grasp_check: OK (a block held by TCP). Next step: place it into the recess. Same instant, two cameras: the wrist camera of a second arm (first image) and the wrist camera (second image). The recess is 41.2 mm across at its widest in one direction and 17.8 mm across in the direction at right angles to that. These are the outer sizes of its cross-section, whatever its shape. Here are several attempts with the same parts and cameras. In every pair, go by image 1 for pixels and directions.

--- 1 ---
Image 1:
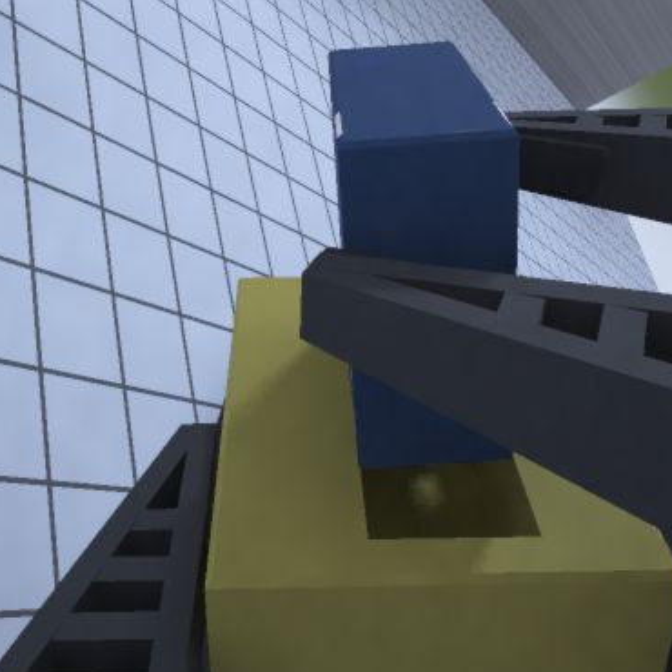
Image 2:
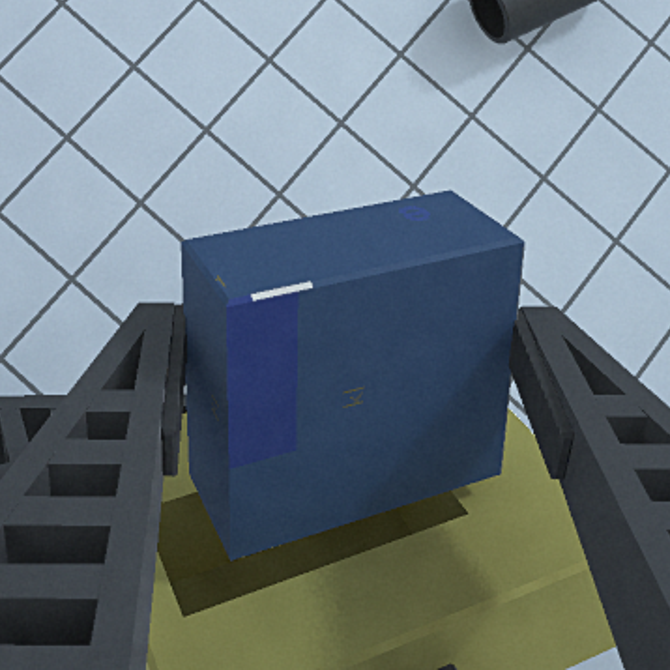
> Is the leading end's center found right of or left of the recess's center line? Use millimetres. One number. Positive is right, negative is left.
-1.8

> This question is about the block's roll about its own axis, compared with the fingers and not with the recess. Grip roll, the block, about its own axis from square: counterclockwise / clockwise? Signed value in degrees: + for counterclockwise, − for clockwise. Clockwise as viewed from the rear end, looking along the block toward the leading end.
21.3

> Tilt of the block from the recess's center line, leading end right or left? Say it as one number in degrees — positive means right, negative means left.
4.3

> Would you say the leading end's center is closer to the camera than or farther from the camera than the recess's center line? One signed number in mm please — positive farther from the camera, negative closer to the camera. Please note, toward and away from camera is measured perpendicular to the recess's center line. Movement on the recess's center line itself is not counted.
6.2
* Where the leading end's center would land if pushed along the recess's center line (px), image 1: (413, 388)

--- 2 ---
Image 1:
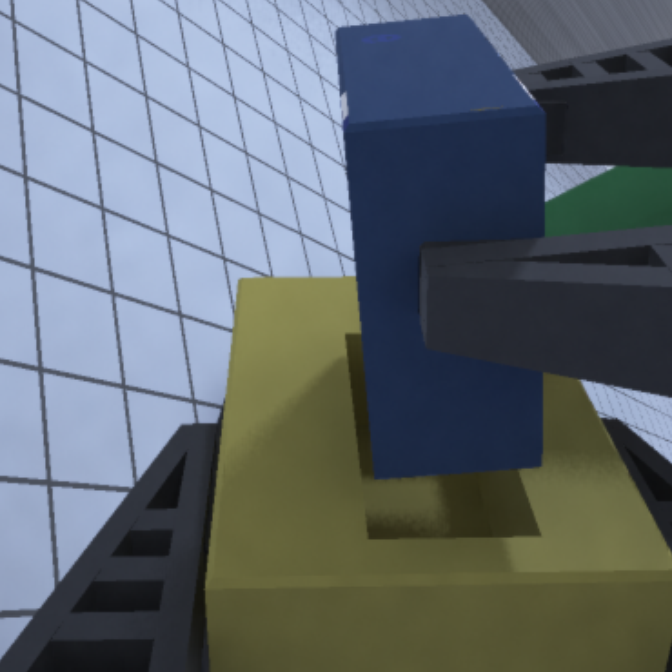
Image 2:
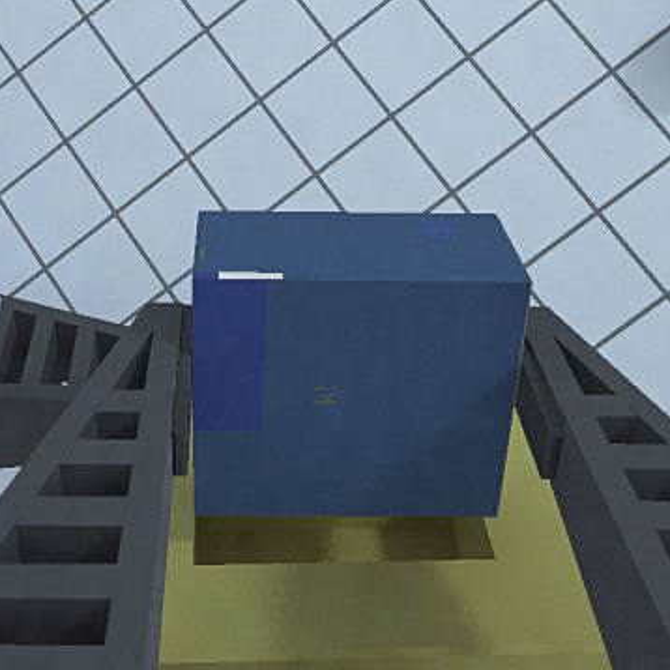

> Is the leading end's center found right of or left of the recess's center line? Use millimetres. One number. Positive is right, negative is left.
0.5

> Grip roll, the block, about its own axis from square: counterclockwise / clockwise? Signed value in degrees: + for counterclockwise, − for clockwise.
0.0

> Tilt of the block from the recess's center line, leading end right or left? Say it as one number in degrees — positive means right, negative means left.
5.8

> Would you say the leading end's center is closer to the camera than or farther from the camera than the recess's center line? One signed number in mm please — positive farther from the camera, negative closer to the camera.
-0.1
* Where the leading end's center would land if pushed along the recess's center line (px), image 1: (430, 418)

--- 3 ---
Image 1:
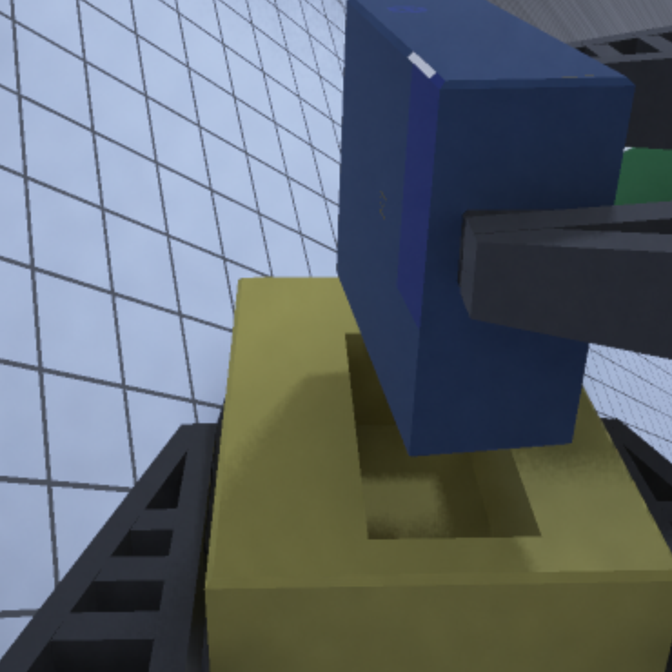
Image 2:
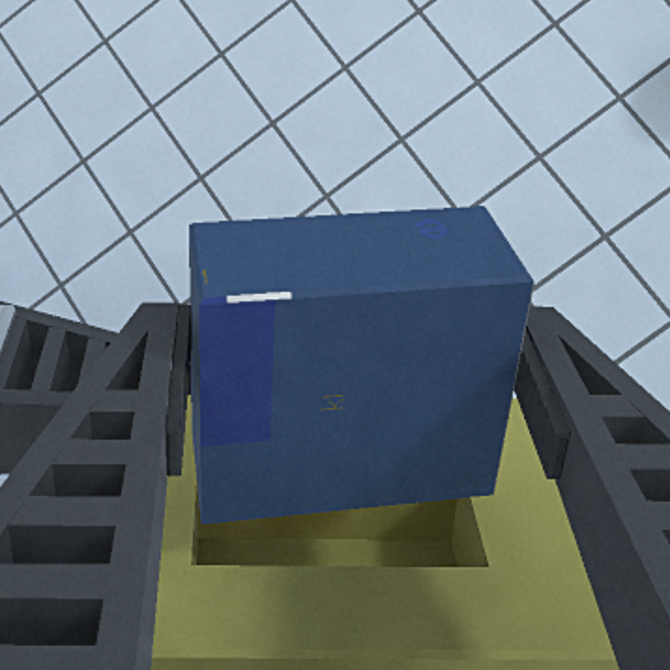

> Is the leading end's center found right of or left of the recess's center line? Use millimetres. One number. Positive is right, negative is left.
0.4

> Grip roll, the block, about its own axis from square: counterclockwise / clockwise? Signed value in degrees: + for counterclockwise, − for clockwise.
7.3

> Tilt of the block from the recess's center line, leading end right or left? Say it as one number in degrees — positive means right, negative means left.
-1.2

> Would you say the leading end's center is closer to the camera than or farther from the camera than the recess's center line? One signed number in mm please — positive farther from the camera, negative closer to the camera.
-0.2
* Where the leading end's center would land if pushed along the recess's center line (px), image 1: (430, 419)

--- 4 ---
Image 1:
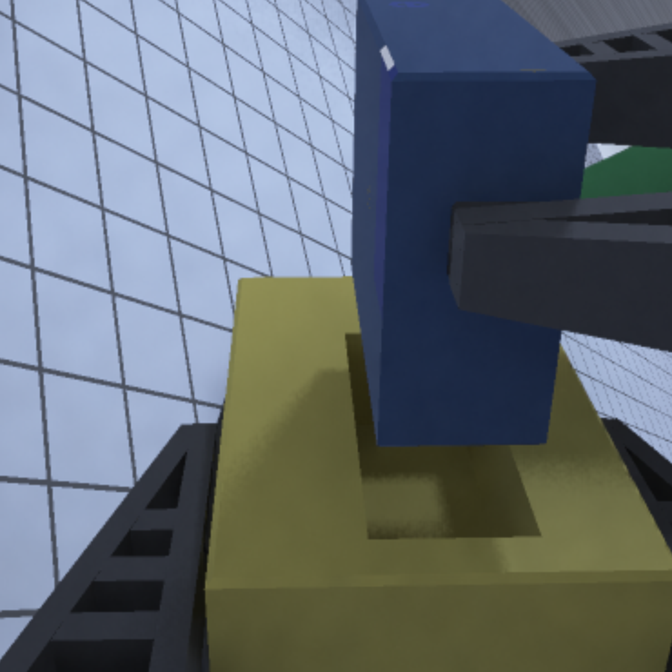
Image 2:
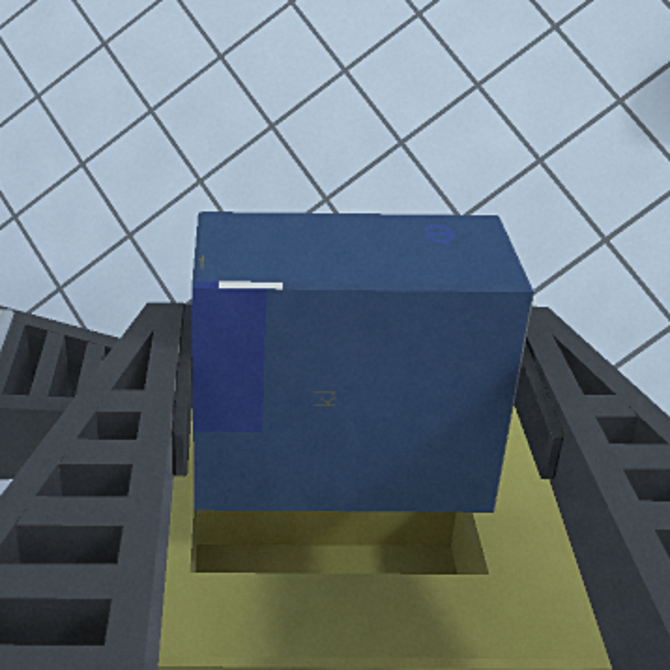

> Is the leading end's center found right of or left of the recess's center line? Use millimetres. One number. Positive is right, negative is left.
0.0

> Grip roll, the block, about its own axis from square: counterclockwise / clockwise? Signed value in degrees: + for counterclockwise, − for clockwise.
0.0

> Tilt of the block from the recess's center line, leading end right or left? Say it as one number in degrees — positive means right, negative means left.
0.0

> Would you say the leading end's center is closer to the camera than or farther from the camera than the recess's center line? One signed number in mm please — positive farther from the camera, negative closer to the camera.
0.0
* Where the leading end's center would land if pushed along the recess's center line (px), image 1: (426, 417)
